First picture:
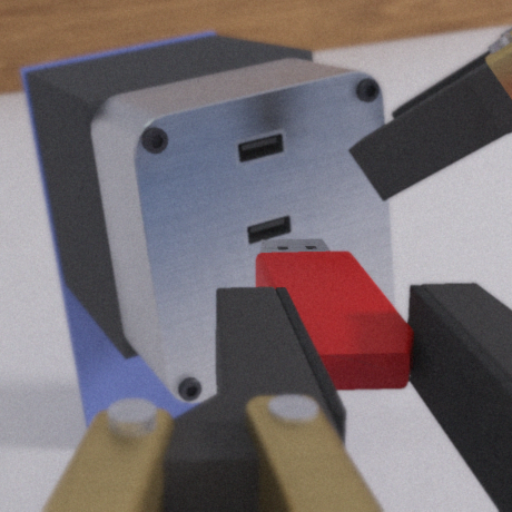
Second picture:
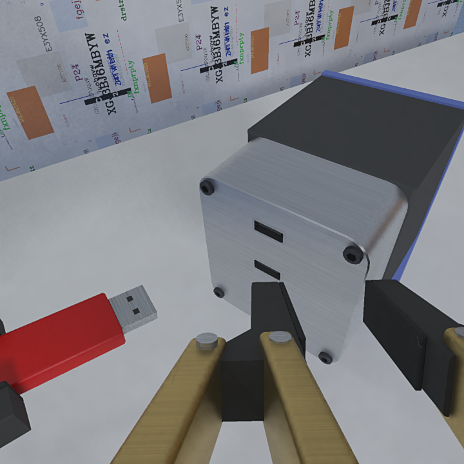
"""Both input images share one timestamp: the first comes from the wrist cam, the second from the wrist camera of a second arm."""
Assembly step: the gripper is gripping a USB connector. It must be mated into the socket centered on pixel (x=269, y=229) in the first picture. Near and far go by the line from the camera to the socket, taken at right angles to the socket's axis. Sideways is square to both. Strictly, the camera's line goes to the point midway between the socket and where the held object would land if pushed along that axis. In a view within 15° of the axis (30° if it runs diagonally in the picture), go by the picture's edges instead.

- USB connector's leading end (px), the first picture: (291, 250)
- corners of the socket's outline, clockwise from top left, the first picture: (246, 226), (289, 214), (291, 232), (248, 244)
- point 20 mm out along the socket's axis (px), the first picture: (312, 254)
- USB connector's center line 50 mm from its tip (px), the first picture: (357, 362)
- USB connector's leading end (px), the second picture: (150, 301)
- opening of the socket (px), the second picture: (267, 269)
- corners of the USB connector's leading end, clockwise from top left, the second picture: (142, 284), (157, 311), (158, 318), (143, 291)
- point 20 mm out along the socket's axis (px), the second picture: (237, 303)
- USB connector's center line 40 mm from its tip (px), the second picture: (22, 359)
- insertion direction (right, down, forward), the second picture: [0.61, -0.58, 0.54]
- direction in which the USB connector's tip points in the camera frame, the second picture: [0.85, -0.35, 0.40]
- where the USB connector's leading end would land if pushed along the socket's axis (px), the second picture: (229, 226)
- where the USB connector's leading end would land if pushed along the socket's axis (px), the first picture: (198, 195)
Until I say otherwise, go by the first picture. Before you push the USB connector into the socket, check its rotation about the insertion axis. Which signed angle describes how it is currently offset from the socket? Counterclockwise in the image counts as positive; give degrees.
-8°
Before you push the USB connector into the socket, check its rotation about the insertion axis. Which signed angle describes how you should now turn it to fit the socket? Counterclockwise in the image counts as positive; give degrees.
+8°
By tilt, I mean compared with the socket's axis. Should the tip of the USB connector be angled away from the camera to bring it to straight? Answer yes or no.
no
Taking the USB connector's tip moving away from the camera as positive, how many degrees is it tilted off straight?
18°
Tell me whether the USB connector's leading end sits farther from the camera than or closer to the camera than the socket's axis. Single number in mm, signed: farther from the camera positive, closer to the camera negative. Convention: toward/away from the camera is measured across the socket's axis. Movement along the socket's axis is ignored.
-22.8
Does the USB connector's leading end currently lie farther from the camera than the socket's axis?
no
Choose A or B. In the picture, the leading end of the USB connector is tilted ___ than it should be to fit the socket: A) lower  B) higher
B
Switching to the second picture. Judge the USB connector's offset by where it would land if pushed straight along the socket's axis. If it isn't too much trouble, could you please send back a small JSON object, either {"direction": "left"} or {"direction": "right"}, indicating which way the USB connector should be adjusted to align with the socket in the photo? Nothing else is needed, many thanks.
{"direction": "right"}
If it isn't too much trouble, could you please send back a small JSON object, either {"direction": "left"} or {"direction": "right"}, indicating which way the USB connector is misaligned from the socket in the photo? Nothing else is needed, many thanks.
{"direction": "left"}
